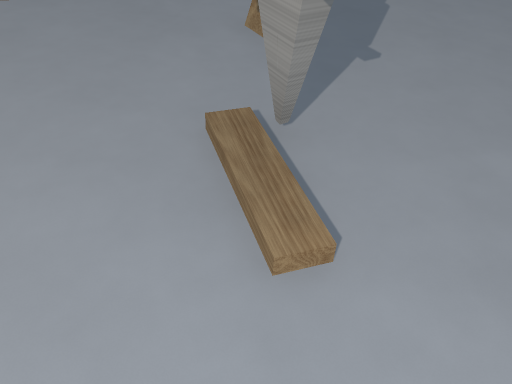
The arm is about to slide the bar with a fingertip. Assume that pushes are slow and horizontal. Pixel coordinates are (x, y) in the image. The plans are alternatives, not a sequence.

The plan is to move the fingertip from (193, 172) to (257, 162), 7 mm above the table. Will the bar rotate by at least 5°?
Yes

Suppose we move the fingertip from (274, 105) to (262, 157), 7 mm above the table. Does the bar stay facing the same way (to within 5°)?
No

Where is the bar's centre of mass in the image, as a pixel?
(259, 175)

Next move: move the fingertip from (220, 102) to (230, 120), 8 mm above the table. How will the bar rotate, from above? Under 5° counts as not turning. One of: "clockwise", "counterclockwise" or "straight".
straight

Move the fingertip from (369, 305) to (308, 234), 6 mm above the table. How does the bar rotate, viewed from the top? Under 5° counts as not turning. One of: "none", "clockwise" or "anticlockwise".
none

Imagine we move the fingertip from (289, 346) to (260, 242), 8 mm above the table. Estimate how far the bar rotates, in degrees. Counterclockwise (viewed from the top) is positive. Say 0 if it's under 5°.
0
